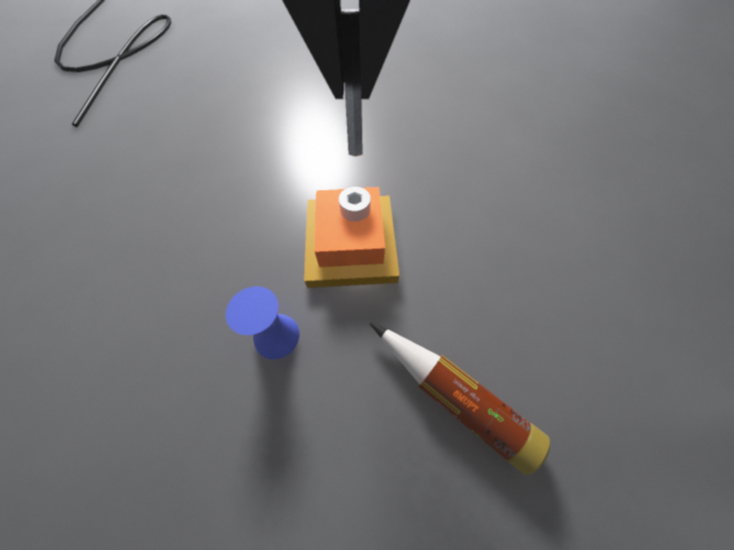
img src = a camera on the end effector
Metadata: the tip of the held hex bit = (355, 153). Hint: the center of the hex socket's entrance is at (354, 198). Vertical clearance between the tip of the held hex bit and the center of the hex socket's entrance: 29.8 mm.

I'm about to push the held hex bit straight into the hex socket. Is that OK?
Not yet. Swing the held hex bit's top 15° toward the camera, pivoting on its lower end. Turn it 3° counterclockwise, as seen from its top. Shift the held hex bit 1.4 mm left and 2.4 mm away from the camera. Then guide it straight in.
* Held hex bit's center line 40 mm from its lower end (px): (351, 33)
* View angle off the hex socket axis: 42°
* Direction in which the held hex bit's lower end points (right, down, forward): [0.01, 0.68, 0.73]
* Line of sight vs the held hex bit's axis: 65°
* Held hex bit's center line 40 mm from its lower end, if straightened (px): (350, 45)
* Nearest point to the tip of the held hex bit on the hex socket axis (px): (352, 149)
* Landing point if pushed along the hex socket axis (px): (357, 201)
